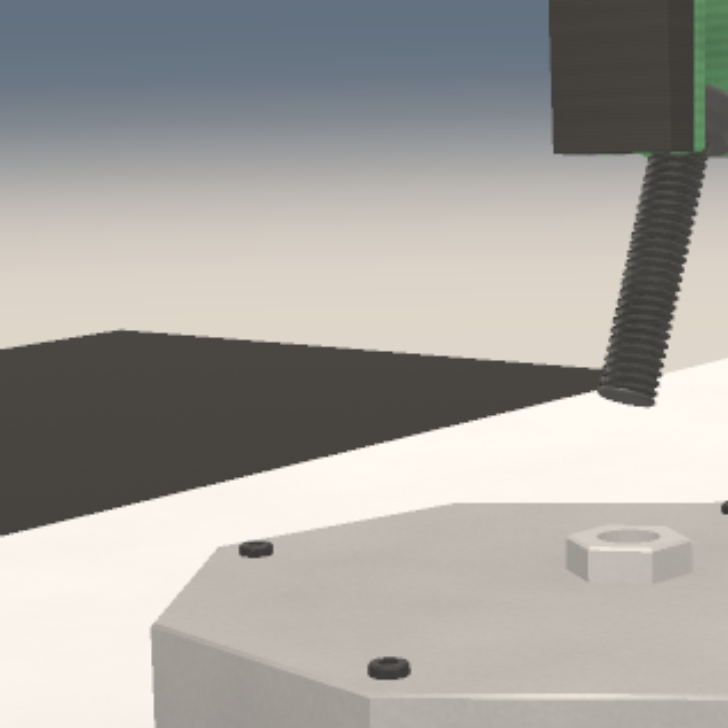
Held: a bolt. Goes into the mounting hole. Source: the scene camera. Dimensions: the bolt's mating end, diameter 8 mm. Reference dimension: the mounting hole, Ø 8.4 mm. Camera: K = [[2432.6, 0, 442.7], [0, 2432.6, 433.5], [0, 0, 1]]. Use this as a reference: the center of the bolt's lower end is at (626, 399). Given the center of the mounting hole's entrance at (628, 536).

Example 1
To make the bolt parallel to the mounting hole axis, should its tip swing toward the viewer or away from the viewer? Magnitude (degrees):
away, 19.4 degrees
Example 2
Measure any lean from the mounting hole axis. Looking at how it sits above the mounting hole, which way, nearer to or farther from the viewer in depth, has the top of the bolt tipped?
Away from the viewer
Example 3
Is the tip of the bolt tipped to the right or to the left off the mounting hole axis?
left
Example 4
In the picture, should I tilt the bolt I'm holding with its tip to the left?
No
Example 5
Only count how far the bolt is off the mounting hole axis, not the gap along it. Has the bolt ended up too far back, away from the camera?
No
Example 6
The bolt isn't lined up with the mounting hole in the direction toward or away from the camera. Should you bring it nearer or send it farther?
Farther
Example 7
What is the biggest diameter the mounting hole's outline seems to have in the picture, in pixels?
64 px
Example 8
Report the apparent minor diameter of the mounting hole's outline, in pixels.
14 px
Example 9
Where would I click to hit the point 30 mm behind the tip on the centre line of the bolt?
(674, 177)
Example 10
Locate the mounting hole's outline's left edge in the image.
(596, 536)
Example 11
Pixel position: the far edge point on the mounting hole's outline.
(628, 529)
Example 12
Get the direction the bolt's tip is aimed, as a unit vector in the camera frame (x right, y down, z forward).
[-0.22, 0.96, -0.15]
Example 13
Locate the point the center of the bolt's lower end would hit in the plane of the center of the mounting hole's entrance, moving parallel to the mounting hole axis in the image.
(627, 540)
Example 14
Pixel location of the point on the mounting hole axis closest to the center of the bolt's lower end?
(627, 396)
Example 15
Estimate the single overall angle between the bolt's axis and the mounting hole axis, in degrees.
22.9 degrees
